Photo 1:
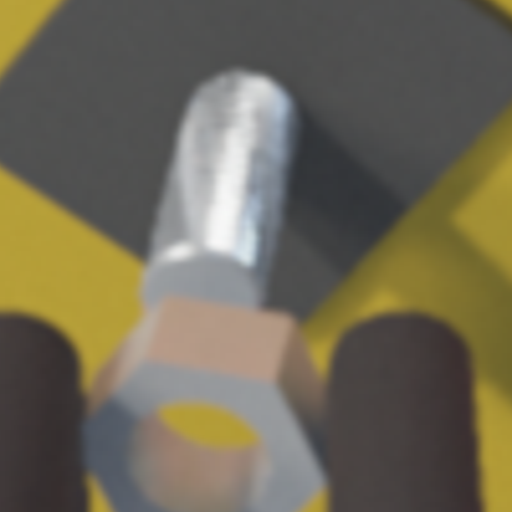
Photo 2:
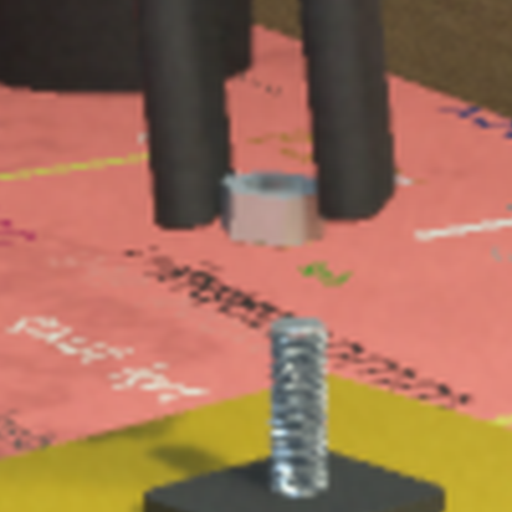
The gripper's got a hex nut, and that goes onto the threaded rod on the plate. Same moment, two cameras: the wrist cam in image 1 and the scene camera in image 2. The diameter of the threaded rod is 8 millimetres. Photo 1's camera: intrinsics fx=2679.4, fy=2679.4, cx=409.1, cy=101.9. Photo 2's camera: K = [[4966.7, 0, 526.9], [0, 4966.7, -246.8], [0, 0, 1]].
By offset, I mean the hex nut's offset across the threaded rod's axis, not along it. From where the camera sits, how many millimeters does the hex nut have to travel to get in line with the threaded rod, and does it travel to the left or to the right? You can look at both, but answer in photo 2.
3 mm, to the right

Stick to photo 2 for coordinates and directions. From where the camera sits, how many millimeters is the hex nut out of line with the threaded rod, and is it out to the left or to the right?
3 mm, to the left

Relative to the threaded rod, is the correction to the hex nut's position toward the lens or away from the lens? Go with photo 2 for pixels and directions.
Away from the lens

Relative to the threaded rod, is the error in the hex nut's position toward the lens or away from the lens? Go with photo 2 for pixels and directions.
Toward the lens
